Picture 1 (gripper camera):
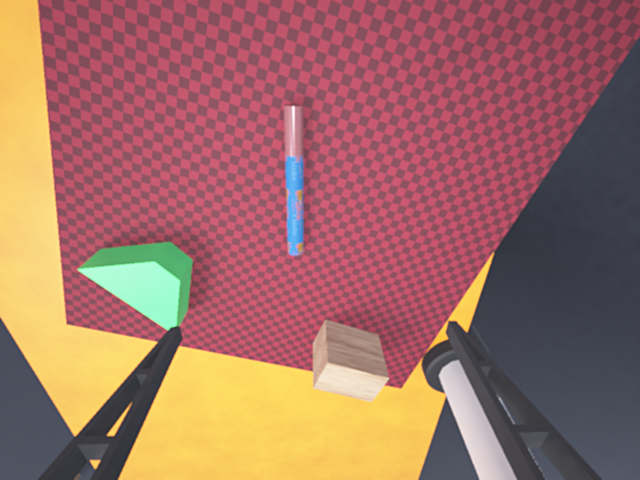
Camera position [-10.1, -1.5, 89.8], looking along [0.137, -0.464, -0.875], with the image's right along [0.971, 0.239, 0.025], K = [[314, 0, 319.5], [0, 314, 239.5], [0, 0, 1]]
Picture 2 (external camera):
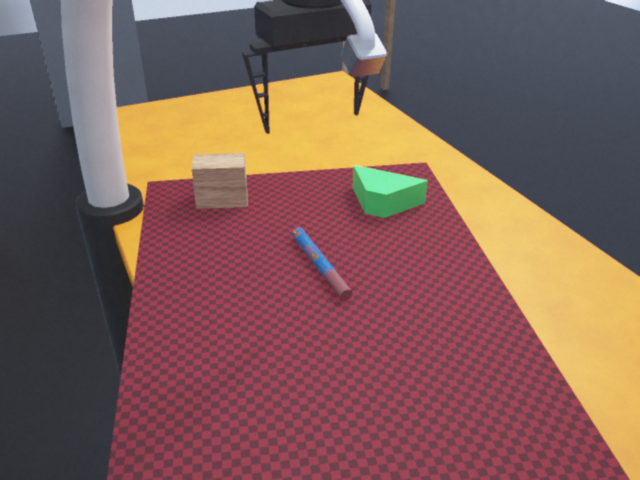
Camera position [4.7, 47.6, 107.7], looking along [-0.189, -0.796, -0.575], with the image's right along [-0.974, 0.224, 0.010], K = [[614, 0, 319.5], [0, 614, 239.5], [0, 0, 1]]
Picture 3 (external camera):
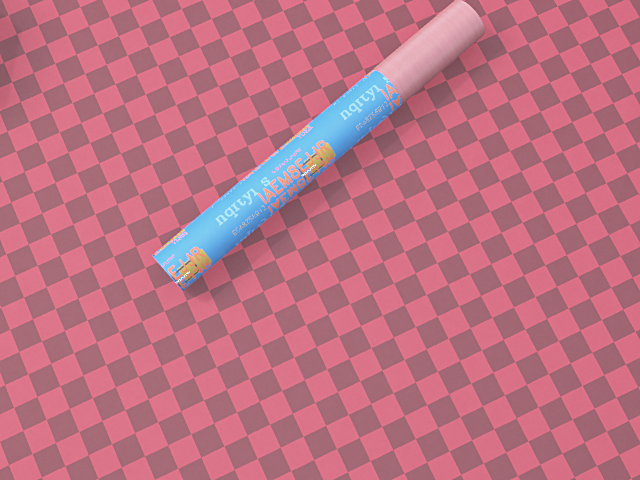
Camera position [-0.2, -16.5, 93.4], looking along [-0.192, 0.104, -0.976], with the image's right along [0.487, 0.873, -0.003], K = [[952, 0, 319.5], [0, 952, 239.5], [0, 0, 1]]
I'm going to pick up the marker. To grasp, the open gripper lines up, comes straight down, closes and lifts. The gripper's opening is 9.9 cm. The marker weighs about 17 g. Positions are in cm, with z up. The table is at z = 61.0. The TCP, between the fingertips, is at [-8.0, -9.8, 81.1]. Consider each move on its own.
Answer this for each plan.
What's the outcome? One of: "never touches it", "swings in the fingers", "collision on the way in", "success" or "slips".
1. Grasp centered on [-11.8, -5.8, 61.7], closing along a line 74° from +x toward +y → slips
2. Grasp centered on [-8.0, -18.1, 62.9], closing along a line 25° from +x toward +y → never touches it
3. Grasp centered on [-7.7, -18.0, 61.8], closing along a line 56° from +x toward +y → slips
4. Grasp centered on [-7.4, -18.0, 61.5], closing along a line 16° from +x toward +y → success
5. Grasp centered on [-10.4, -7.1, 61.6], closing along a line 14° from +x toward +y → success
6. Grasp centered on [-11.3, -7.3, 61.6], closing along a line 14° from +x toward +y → success
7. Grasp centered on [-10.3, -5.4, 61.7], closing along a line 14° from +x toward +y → success
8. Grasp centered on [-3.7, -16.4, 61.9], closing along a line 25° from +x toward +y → collision on the way in
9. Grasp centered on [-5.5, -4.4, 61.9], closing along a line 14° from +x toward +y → collision on the way in
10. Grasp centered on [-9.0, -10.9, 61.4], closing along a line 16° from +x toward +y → success
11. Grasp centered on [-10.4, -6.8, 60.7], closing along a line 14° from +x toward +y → collision on the way in
